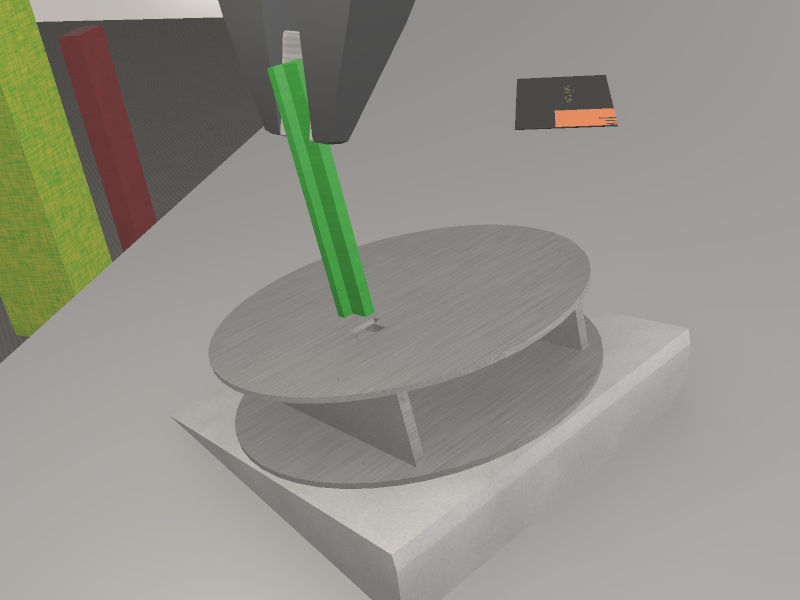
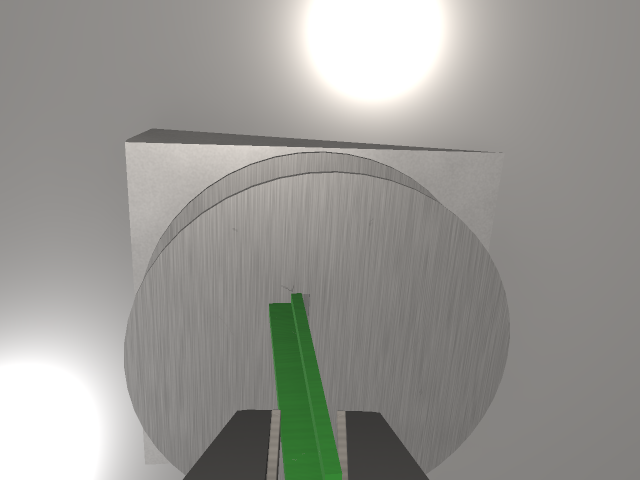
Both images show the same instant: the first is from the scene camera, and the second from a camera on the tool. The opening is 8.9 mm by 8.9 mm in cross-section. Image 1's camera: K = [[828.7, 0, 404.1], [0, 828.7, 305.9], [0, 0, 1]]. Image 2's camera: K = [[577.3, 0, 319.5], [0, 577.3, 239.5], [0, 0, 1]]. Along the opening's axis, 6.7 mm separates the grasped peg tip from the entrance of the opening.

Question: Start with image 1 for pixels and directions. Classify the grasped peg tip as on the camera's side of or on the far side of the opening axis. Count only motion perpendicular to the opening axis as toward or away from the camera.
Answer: camera's side
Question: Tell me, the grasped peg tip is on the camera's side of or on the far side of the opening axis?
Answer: camera's side
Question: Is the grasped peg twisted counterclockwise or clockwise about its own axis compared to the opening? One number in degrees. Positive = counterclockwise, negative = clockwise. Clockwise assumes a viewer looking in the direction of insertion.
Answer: +1
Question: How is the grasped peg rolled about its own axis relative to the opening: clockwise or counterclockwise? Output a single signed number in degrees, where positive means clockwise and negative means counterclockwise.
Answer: -1
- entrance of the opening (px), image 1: (370, 327)
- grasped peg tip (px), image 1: (360, 312)
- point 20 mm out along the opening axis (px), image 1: (352, 259)
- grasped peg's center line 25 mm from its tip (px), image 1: (335, 223)
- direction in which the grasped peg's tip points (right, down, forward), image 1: [0.23, 0.90, 0.38]
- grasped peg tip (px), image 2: (285, 308)
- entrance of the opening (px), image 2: (293, 308)
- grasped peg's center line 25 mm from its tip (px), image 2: (293, 359)
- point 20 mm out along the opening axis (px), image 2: (299, 346)
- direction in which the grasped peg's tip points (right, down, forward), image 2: [-0.13, -0.35, 0.93]
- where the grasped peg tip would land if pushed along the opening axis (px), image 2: (283, 296)
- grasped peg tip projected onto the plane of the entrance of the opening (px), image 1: (366, 334)
